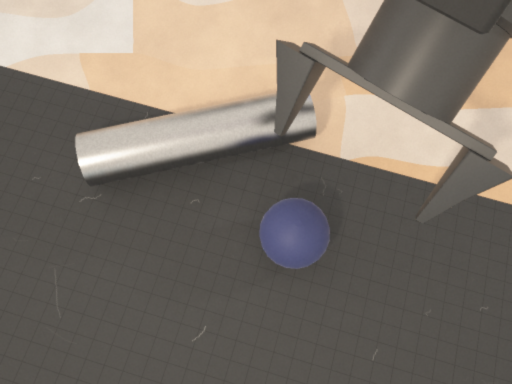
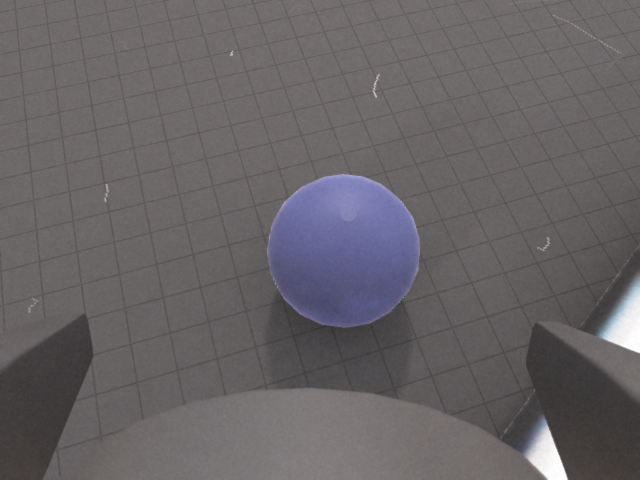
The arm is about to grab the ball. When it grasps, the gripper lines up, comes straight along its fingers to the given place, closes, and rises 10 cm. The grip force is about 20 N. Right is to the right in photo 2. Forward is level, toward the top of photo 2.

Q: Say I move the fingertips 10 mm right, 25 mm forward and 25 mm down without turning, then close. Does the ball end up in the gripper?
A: No.

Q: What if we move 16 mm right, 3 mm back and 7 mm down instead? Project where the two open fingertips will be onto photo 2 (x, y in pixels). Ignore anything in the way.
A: [174, 357] and [592, 364]

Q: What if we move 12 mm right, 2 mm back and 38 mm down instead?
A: [183, 382] and [522, 388]

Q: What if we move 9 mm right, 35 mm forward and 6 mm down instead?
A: [161, 201] and [532, 209]

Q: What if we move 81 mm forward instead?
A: [146, 45] and [479, 53]

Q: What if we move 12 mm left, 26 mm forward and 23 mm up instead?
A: [8, 164] and [486, 175]
